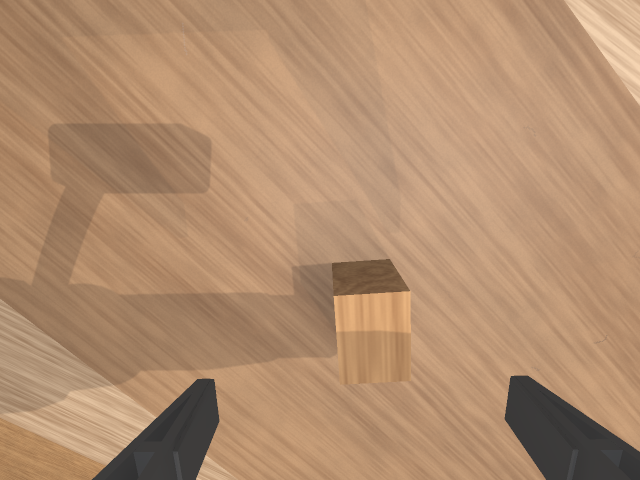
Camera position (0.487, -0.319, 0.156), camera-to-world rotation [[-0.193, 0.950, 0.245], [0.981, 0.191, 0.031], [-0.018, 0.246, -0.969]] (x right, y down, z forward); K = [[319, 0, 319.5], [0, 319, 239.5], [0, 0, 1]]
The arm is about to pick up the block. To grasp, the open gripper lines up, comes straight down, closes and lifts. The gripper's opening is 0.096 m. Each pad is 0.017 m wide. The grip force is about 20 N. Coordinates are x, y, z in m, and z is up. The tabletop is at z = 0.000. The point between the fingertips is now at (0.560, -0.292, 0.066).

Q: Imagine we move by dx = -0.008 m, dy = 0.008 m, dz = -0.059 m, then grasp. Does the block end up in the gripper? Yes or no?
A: Yes
